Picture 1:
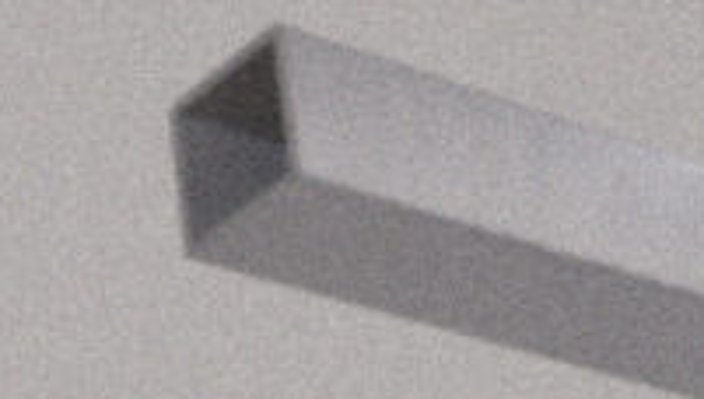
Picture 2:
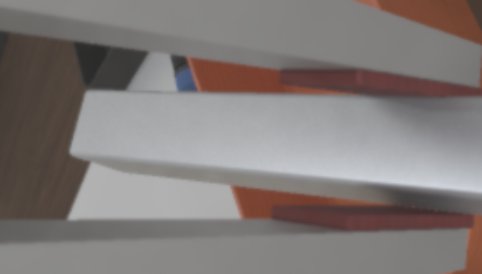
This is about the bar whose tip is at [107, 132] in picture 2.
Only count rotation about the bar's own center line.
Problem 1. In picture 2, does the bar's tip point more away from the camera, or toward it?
Away
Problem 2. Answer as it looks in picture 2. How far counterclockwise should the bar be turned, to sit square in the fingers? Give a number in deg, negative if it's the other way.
14
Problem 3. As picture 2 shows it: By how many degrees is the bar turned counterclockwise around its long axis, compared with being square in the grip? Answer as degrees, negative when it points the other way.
-14
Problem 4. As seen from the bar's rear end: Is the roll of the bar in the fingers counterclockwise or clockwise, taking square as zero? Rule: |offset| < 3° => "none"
Clockwise
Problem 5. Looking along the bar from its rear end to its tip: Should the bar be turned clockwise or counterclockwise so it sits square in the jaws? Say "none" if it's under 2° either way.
Counterclockwise
